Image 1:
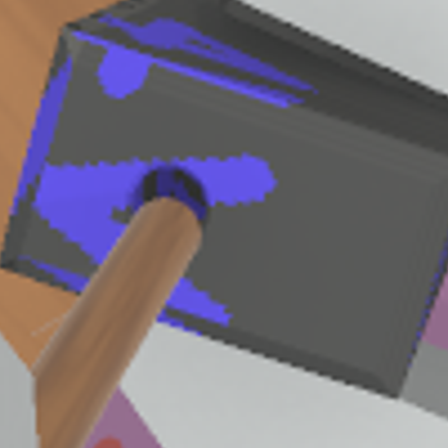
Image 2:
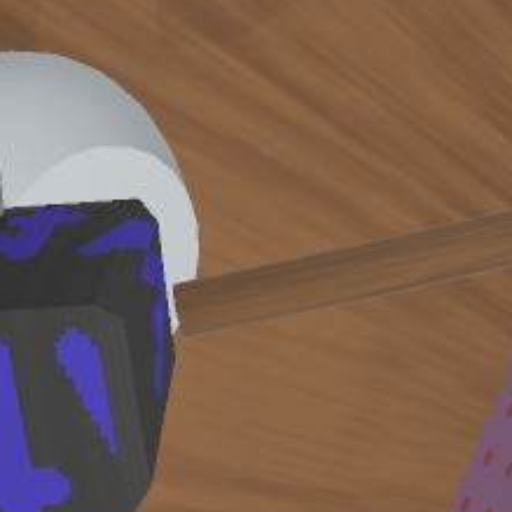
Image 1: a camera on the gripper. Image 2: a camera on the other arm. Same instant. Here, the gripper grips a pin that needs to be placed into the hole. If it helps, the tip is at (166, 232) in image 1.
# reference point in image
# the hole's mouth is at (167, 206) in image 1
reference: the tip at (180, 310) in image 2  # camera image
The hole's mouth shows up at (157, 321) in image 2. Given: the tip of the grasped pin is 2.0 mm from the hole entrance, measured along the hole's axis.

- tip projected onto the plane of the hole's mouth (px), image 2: (154, 312)
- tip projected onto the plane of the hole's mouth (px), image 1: (173, 225)

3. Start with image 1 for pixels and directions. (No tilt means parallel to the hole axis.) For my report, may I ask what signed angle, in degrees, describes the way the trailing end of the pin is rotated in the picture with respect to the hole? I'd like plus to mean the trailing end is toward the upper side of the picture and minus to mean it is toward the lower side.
-8°

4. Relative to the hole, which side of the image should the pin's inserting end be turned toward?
Left

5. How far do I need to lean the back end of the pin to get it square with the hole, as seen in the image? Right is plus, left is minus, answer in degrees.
2°
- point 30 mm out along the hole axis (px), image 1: (36, 328)
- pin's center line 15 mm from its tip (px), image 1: (104, 330)
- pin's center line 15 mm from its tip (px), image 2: (376, 268)

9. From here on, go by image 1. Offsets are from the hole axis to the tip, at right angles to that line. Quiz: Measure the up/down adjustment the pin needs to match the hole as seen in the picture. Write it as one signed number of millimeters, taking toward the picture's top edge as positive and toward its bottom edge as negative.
+1 mm

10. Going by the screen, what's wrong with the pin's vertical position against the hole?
It's low
